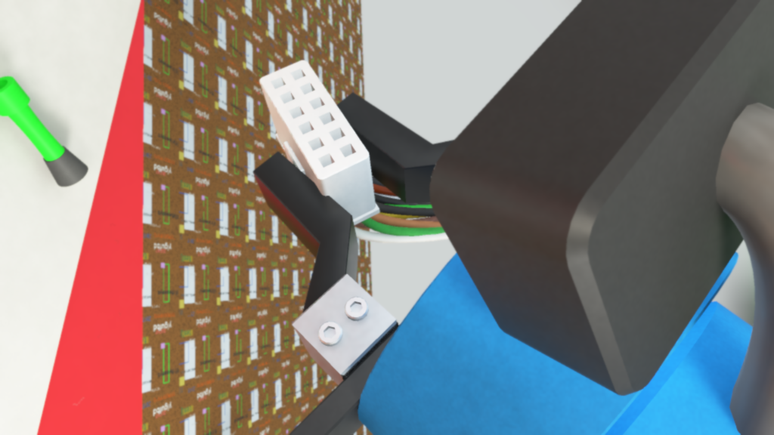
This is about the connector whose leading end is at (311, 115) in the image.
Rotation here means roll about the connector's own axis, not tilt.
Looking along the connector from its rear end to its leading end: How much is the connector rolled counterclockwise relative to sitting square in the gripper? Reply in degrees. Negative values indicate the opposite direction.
16
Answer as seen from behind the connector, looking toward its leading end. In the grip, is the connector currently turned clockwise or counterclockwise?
Counterclockwise
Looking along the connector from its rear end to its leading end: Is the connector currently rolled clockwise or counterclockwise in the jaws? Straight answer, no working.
Counterclockwise
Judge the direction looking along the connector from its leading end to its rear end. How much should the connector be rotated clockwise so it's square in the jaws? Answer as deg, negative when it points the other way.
-16
